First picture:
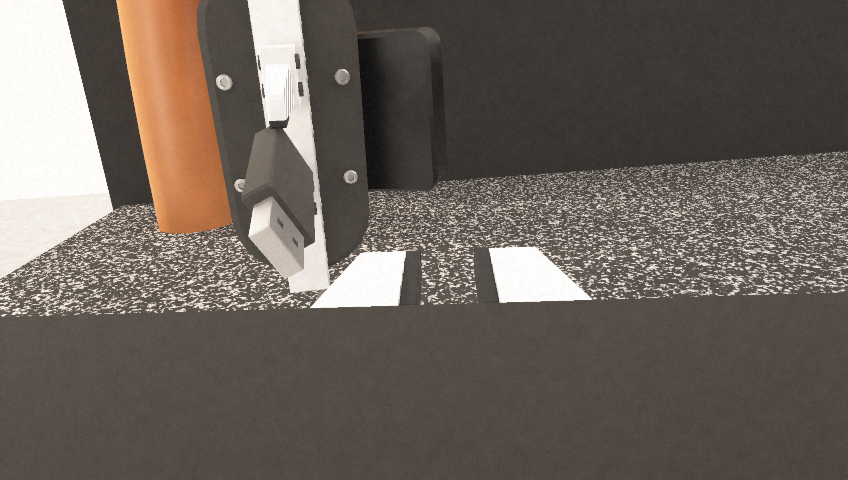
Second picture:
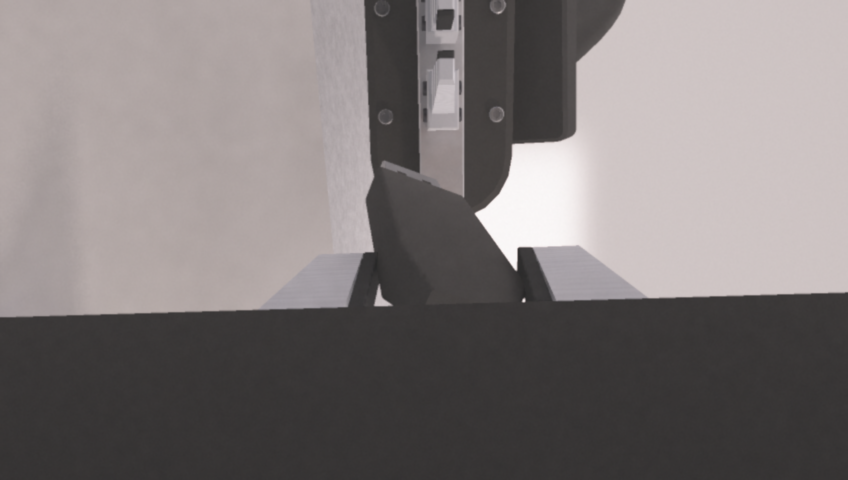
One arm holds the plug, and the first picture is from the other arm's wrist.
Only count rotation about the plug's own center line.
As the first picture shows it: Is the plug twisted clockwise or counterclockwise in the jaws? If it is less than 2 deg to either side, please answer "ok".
counterclockwise
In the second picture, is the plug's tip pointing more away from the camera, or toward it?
away
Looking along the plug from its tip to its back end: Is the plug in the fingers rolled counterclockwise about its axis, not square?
yes
